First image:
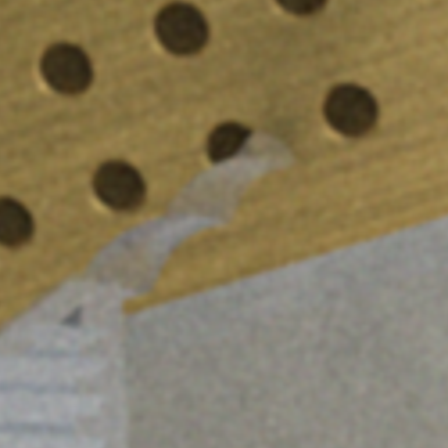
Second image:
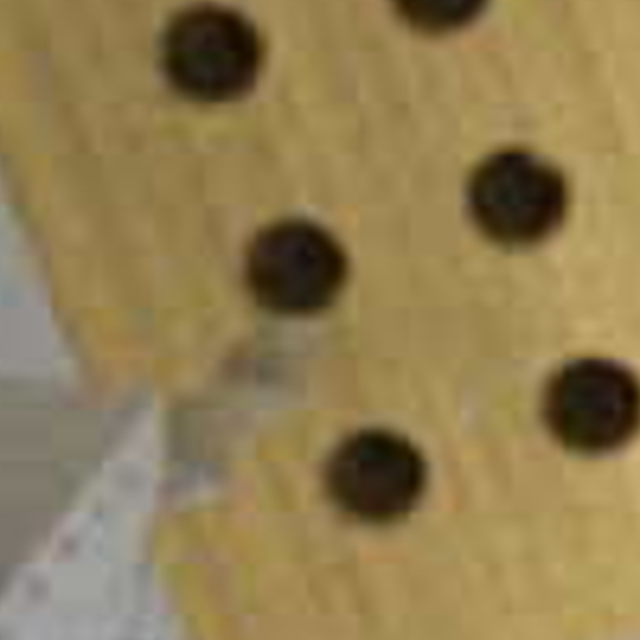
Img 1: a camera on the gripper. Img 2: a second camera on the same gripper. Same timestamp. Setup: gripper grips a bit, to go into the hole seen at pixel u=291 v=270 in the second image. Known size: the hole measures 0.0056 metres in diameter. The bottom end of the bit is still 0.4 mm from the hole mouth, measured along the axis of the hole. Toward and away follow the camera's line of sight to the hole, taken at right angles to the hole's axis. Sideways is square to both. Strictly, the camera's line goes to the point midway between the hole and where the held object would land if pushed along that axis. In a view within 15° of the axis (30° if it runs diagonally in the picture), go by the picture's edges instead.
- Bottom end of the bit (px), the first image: x=273, y=149
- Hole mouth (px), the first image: x=230, y=150
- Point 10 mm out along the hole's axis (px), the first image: x=187, y=193
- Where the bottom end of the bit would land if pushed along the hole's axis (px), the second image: x=299, y=348
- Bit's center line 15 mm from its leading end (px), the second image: x=212, y=434
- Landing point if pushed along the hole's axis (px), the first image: x=274, y=148
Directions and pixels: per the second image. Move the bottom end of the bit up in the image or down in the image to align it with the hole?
Up
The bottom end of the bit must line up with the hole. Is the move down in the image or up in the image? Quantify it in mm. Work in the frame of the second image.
4.5 mm up
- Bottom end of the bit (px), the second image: x=297, y=351
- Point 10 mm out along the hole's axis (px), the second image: x=234, y=337
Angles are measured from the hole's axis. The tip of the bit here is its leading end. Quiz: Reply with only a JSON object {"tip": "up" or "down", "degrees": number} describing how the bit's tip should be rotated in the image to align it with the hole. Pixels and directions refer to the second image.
{"tip": "up", "degrees": 6}
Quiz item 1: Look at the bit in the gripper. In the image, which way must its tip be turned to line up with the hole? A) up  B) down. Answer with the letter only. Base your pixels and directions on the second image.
A
